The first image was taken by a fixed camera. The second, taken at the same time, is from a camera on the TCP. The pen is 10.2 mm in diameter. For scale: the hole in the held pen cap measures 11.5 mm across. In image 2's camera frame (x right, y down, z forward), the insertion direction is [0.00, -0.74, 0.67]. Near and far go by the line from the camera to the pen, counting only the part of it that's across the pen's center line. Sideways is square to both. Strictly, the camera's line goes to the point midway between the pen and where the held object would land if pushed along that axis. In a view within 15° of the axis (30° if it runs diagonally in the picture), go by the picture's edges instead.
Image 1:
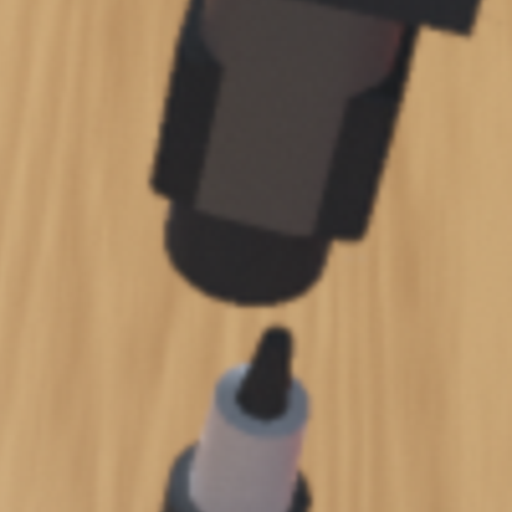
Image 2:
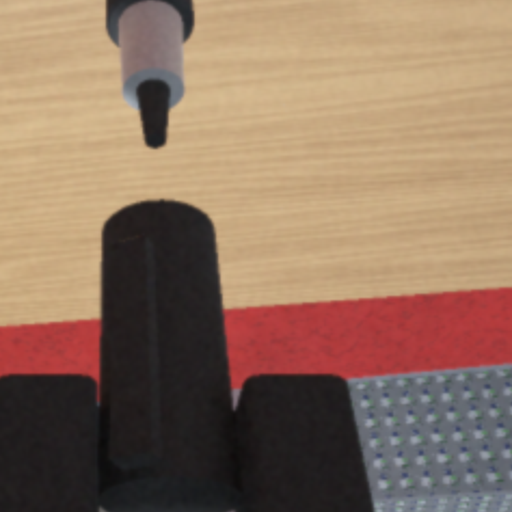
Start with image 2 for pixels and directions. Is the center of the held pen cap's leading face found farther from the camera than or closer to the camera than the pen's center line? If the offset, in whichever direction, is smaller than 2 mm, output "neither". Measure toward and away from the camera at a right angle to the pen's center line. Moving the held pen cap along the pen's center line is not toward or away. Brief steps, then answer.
Image 2: leading end at (158, 232), pen at (155, 141)
Image 1: leading end at (244, 246), pen at (278, 337)
Let g be the gap along the axis, d the offset away from image 2's camera, and s the offset to the right in image 2
s ≈ -0.2 mm
In image 2 it looks 12.1 mm out along the axis: 0.75 g + 0.67 d = 12.1
In image 1 it looks -4.9 mm across the axis (right is positive): -1.0 d + 0.07 s = -4.9
Solving: g = 11.8 mm, d = 4.9 mm
So: Farther
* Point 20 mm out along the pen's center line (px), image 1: (312, 202)
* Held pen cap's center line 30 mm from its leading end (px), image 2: (168, 464)
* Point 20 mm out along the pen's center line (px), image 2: (161, 264)
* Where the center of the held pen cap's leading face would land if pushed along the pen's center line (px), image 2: (155, 164)
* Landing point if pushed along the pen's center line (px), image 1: (226, 325)
